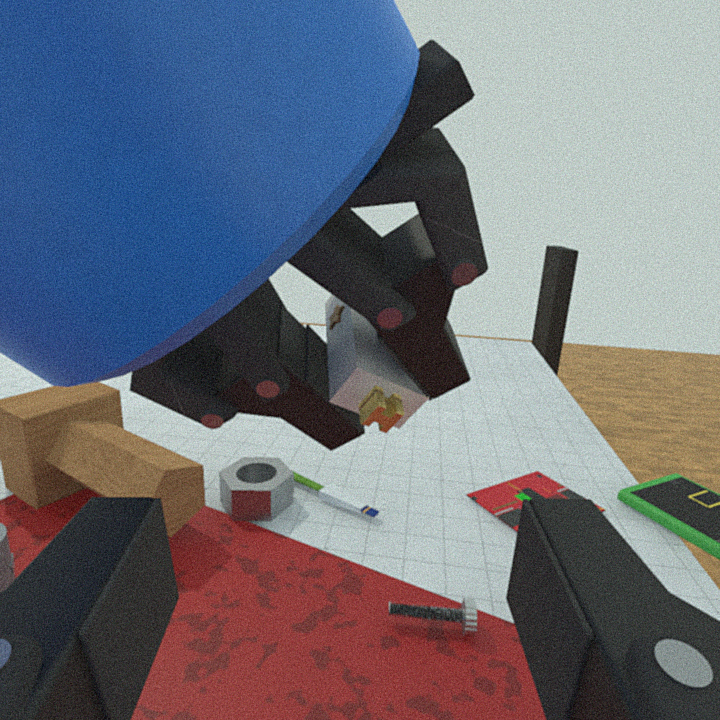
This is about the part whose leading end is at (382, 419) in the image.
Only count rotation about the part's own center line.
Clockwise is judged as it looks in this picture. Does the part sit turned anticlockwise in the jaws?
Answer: yes
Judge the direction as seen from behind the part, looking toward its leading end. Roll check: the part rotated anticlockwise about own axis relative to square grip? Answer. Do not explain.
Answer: no
